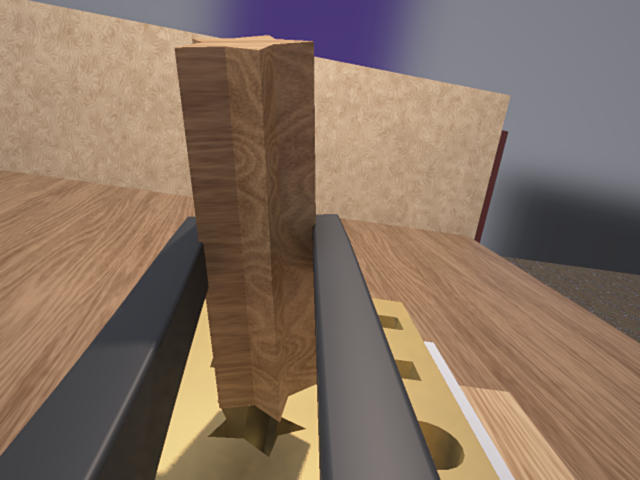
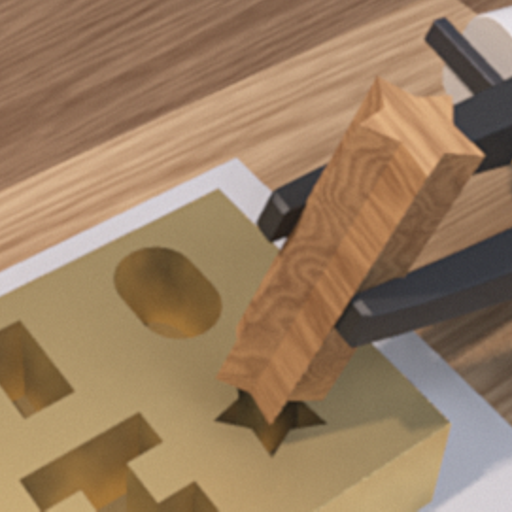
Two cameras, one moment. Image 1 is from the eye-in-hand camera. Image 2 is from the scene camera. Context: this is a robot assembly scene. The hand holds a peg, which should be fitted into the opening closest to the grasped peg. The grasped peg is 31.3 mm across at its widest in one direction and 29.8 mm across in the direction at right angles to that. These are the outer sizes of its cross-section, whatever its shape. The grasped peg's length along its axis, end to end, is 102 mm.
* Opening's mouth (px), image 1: [255, 422]
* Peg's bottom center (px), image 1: [265, 385]
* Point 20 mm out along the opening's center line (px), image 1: [264, 367]
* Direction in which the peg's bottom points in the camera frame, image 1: [0.01, 0.89, 0.45]
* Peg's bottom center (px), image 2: [268, 374]
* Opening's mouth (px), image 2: [269, 406]
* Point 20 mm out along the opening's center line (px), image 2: [274, 362]
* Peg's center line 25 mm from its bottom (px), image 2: [301, 321]
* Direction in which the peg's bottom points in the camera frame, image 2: [-0.31, 0.70, 0.64]
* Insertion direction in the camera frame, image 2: [-0.04, 0.76, 0.65]
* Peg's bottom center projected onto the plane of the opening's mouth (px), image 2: [265, 404]
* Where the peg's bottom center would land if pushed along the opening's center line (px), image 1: [259, 422]
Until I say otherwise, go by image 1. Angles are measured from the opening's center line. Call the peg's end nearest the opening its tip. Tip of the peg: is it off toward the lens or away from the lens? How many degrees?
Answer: Away from the lens, 13°
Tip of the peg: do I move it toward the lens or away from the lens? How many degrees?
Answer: Toward the lens, 13°
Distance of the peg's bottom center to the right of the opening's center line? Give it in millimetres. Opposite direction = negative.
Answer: 1.4
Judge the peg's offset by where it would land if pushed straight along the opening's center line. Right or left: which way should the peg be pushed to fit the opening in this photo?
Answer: It should be pushed to the left.
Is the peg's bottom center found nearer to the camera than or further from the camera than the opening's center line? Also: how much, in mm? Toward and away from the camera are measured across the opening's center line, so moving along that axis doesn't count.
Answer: Further, 0.5 mm
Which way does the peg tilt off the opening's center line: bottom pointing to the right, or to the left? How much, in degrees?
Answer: Right, 10 degrees
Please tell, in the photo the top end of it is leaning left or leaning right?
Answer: left
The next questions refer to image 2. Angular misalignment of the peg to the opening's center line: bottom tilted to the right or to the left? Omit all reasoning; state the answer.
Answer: Left
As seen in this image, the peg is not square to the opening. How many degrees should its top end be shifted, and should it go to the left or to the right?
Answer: 16 degrees, to the left
